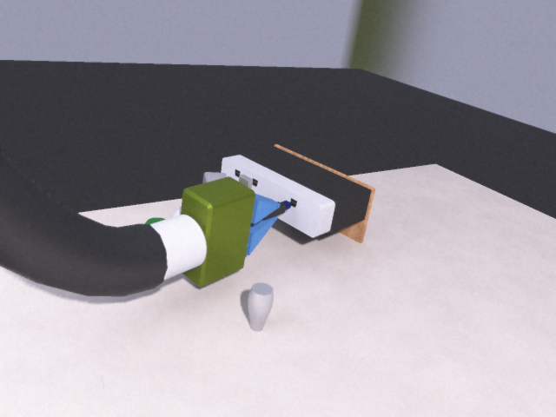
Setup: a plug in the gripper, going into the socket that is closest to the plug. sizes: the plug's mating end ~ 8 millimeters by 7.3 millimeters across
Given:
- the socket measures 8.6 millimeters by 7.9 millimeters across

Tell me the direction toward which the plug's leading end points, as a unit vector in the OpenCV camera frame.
[0.66, -0.24, 0.71]

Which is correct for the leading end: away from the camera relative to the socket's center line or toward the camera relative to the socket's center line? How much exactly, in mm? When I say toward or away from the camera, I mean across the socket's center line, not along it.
0 mm

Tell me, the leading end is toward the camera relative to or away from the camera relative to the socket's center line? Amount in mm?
0 mm

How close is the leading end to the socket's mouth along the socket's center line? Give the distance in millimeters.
8 mm

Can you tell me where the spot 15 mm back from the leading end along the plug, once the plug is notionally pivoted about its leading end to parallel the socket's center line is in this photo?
(279, 207)

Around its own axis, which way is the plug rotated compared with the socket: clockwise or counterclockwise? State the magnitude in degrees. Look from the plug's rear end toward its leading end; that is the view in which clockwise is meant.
Hard to tell from this view: probably between 18° clockwise and 27° counterclockwise. I'd look again from closer, or from another side.

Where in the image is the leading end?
(288, 204)

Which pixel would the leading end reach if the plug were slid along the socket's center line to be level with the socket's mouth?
(293, 203)

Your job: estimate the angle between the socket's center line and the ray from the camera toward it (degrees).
45°

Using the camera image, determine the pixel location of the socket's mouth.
(293, 203)
